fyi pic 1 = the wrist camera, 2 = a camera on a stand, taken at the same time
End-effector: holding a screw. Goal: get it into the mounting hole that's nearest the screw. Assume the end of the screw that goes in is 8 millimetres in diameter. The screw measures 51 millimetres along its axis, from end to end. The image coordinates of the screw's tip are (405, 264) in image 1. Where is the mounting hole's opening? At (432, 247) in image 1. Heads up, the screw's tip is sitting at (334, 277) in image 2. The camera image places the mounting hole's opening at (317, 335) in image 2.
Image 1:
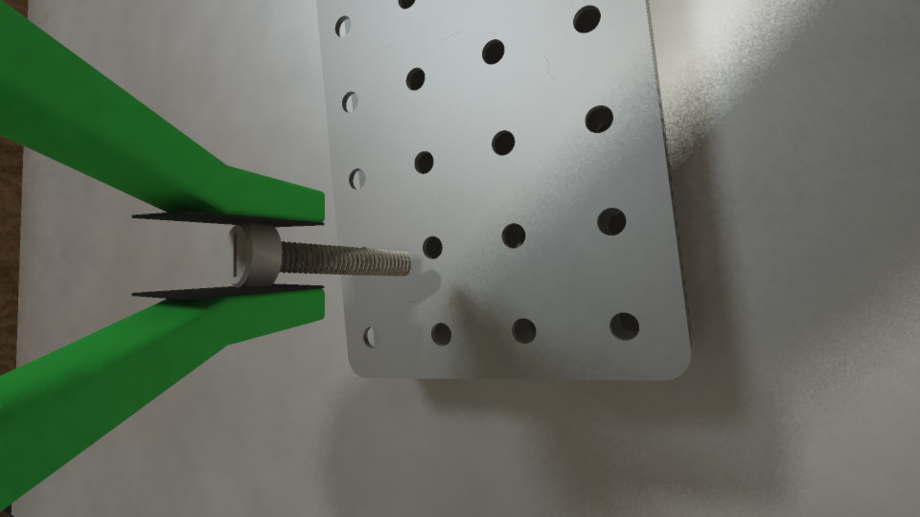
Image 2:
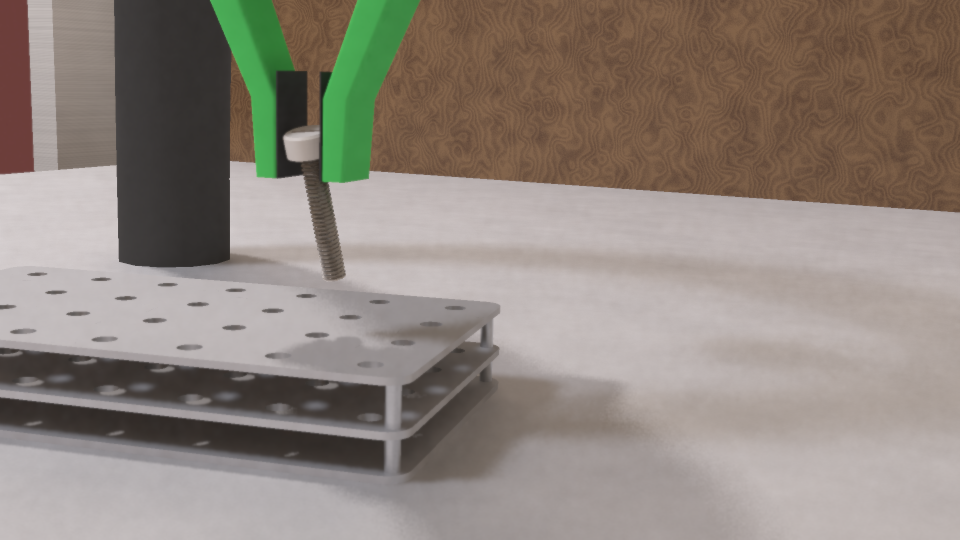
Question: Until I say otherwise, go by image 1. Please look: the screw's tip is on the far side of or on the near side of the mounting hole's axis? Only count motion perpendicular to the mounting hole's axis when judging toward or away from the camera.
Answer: Near side
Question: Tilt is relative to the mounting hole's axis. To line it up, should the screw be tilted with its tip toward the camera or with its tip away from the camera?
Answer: Tilt it 15.5° with its tip away from the camera.
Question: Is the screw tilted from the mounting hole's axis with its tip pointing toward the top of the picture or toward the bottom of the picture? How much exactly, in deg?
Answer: Down, 3.3°
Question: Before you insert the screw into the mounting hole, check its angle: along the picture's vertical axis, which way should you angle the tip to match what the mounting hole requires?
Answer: Up
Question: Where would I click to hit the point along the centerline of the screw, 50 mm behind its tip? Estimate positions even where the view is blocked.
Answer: (238, 254)
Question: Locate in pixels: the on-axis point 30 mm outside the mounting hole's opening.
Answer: (379, 246)
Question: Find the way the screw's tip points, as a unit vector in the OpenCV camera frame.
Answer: [0.68, 0.06, 0.73]
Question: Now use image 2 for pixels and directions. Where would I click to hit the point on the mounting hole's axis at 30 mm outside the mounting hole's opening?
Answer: (317, 247)
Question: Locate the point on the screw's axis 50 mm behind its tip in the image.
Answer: (307, 133)
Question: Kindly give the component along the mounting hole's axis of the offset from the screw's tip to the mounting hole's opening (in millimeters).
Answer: 20.0 mm
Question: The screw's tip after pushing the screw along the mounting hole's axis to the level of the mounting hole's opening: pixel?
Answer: (334, 335)
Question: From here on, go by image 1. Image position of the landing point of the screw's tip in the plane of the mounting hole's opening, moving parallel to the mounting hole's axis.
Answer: (437, 263)
